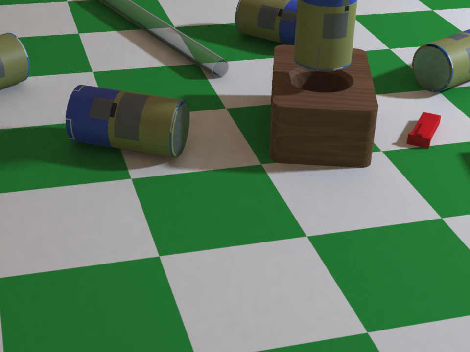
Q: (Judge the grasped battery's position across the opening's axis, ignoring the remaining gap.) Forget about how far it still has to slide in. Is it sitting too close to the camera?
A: Yes

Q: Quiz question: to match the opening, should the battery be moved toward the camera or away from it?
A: Away from it

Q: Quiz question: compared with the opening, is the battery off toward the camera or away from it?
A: Toward it
